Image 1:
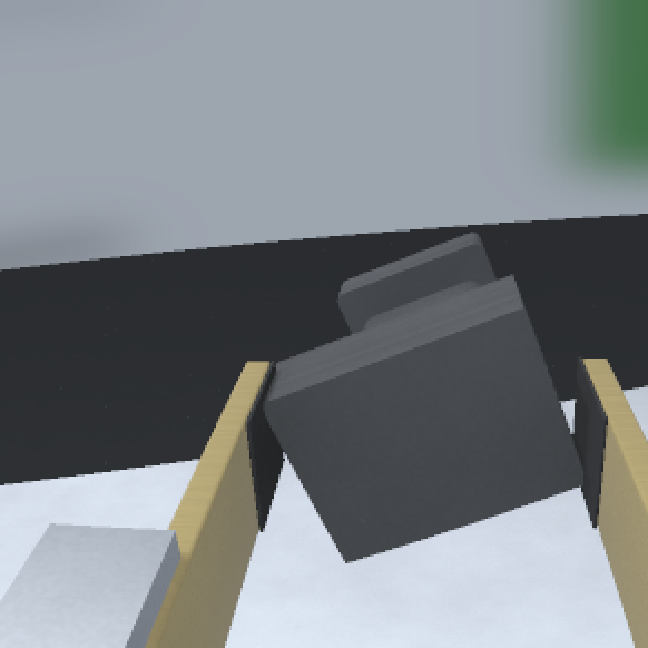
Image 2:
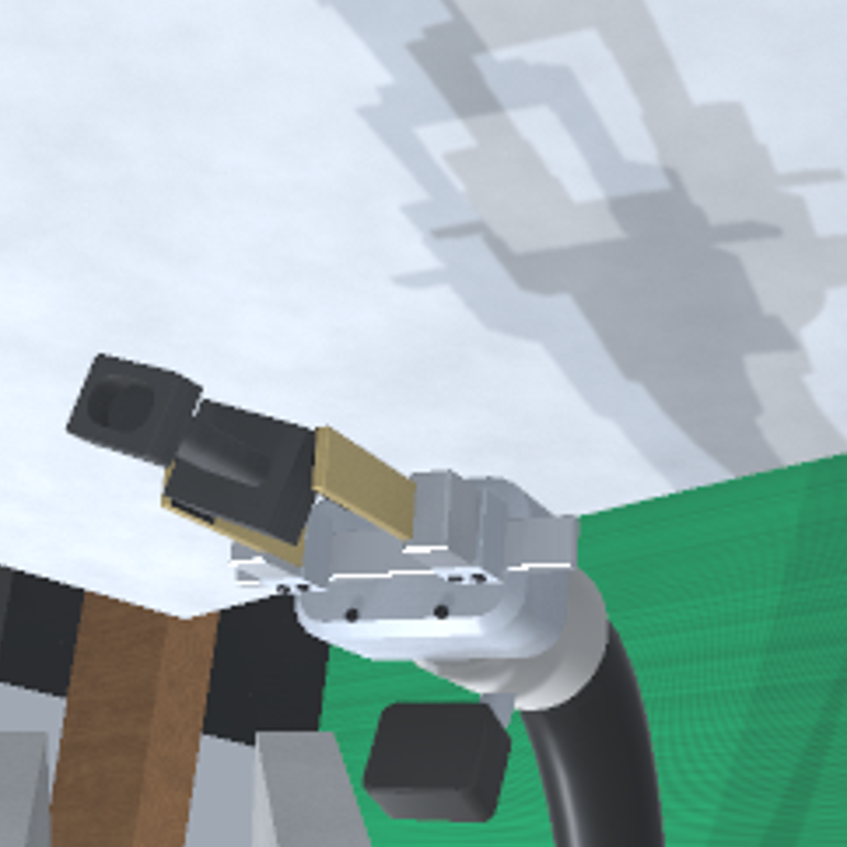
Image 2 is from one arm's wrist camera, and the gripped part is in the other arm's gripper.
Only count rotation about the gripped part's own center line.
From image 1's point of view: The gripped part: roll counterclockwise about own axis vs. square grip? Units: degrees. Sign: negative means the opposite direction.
+21
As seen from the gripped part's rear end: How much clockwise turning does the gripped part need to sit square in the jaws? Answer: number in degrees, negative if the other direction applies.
+21
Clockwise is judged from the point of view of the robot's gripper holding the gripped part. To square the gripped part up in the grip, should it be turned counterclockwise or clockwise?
Clockwise
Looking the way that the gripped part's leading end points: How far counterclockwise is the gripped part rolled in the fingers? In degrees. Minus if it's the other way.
+21
